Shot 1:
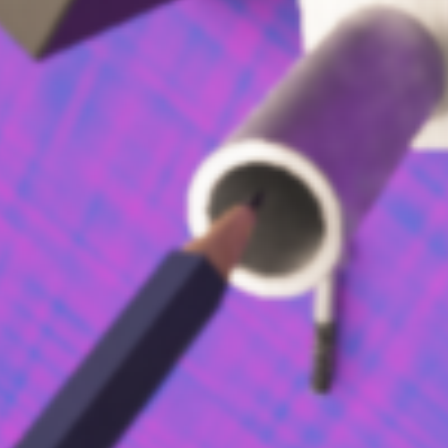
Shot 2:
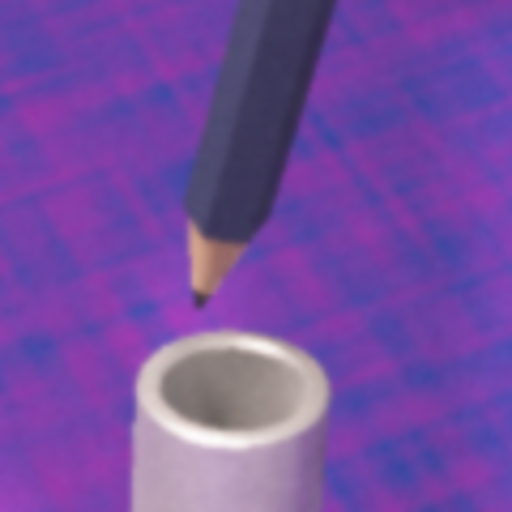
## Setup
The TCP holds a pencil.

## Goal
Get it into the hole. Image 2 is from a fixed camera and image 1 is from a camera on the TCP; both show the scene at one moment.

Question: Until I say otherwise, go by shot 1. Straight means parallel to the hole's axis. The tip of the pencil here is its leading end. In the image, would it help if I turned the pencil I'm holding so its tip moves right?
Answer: No
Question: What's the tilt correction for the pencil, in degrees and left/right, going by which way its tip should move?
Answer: 13.9° left
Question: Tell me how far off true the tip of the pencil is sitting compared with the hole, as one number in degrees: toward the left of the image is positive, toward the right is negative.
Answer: -13.9°
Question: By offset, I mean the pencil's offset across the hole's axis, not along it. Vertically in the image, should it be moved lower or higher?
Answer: Lower
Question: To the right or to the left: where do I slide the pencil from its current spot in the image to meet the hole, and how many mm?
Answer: To the left, 1.7 mm
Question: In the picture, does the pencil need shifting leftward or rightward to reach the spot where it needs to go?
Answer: It needs shifting leftward.
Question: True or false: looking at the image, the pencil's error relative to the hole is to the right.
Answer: True
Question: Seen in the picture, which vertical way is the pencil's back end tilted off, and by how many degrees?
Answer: Down, 16.6°
